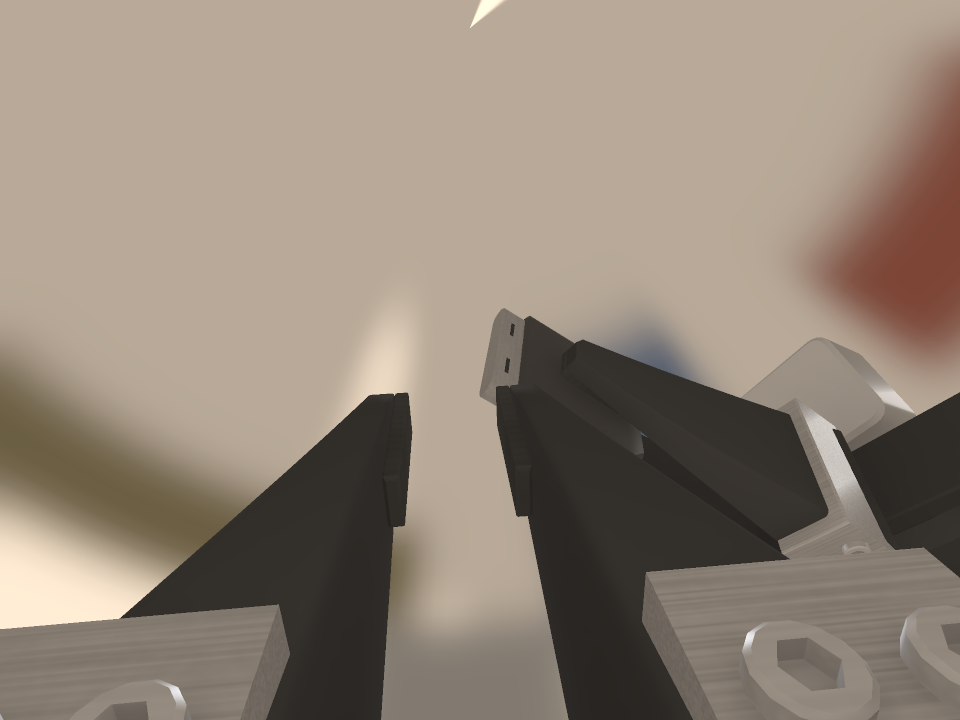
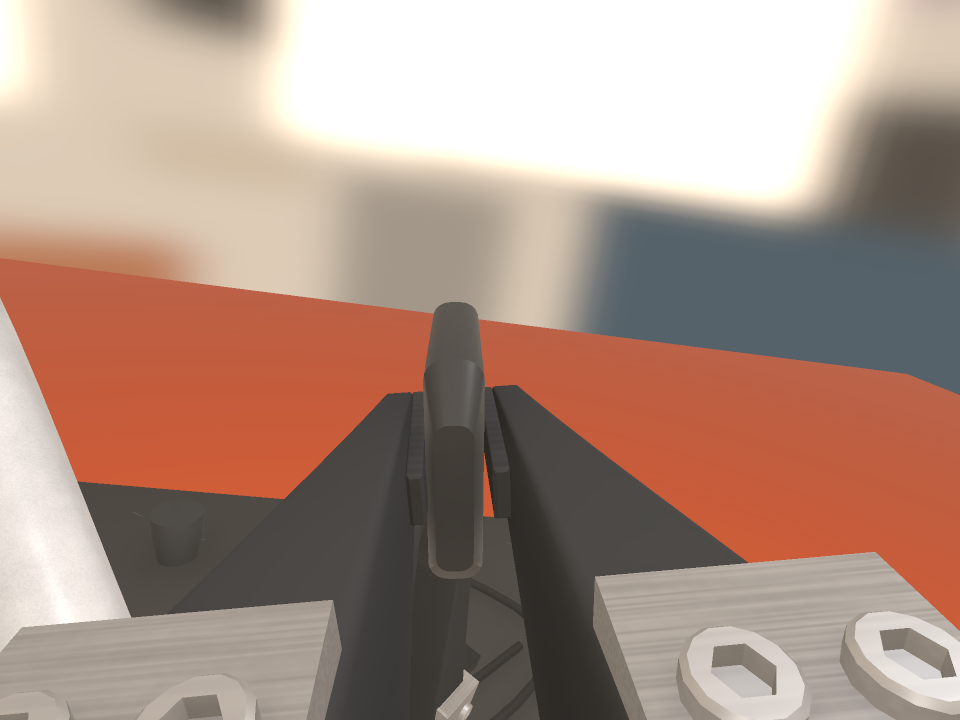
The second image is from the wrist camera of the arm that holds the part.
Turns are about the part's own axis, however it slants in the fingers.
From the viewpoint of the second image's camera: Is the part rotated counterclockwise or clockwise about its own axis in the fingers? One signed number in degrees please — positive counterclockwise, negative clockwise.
-3
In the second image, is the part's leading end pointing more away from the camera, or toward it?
Away
